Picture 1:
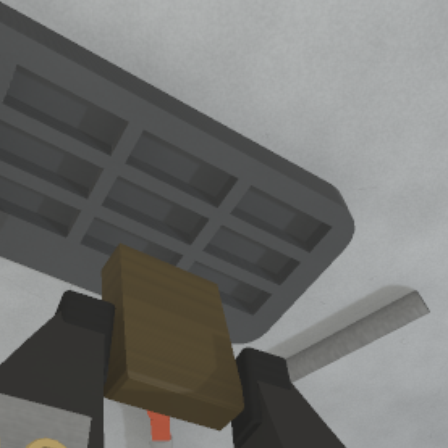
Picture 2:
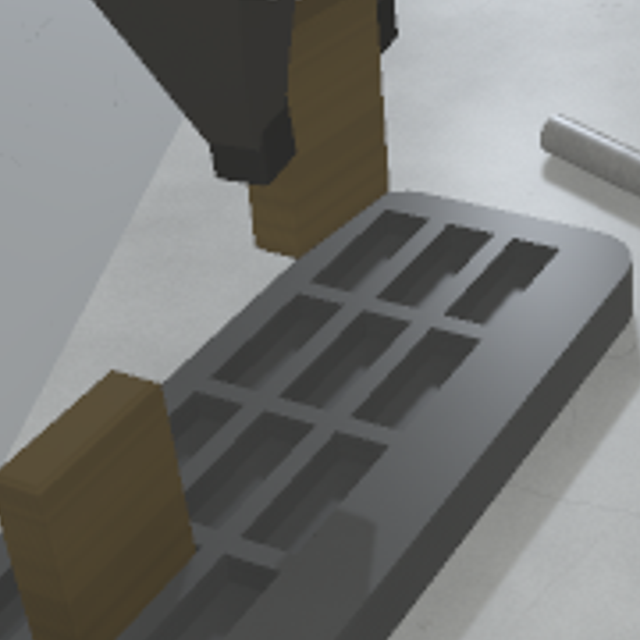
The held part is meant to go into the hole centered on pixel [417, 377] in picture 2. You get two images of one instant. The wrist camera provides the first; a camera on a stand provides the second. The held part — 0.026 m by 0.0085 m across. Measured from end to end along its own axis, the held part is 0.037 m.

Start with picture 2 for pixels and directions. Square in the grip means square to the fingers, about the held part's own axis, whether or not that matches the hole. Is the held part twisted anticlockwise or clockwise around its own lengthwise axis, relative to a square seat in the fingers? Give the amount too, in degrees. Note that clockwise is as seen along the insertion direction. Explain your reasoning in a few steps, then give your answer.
Across its leading end, its midline runs from (307, 218) to (341, 227)
Square in the fingers, that would run from (306, 219) to (343, 225)
So it's rolled about 9° clockwise
=> 9 degrees clockwise
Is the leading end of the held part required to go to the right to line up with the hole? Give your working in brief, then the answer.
Leading end at (324, 222), hole at (417, 377)
Gap along the axis ≈ 27.3 mm
Pushed straight in, it lands at (343, 357)
Its miss has a component of 71.4 px to the left
Scale that way ≈ 5.91 px/mm
Offset = 71.4 / 5.91 = 12.1 mm
=> yes
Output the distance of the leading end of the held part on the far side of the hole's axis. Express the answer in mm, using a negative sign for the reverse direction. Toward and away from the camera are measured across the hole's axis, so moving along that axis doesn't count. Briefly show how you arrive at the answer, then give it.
Picture 2: leading end at (324, 222), hole at (417, 377)
Picture 1: leading end at (160, 274), hole at (132, 249)
Let g be the gap along the axis, d the offset away from picture 2's camera, and s the offset to the right in picture 2
s ≈ -12.1 mm
In picture 2 it looks 26.9 mm out along the axis: 0.8 g + 0.6 d + 0.01 s = 26.9
In picture 1 it looks 6.6 mm across the axis (right is positive): 0.99 d + 0.16 s = 6.6
Solving: g = 27.3 mm, d = 8.6 mm
=> 8.6
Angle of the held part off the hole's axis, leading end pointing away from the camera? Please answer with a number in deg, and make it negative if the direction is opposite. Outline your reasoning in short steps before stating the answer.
If it were straight, the held part would be seen about 59° from end-on
It's seen about 62° from end-on
Its rear end leans 62 - 59 = 3° further from the camera, so its leading end points nearer to the camera
=> -3
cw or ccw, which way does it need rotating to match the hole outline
ccw
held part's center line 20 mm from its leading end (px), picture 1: (168, 337)
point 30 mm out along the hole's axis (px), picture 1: (130, 323)
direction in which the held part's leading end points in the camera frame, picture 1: [-0.10, -0.69, 0.72]
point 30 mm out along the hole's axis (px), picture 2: (401, 227)
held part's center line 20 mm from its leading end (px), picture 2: (314, 111)
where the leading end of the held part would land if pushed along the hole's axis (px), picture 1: (158, 210)
